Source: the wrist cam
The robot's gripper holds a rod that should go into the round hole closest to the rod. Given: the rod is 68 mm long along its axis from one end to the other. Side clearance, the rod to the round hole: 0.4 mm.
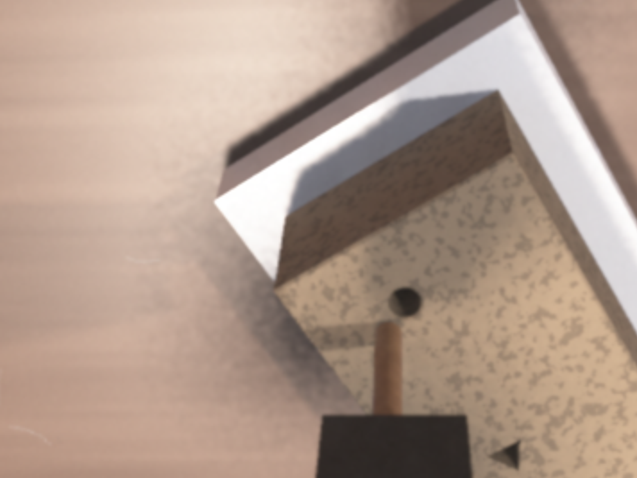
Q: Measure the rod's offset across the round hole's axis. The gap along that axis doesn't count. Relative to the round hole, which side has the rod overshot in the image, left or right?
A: Left

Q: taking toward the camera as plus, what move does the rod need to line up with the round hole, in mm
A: +4.8 mm

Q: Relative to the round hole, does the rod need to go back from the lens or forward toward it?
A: Forward toward the lens, 4.8 mm.

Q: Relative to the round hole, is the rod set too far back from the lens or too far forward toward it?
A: Too far back from the lens, 4.8 mm.

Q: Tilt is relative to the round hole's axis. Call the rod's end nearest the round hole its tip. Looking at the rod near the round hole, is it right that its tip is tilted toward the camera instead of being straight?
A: No

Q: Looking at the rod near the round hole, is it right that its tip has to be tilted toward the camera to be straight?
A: Yes

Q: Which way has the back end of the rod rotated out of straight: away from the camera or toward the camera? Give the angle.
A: Toward the camera, 2°
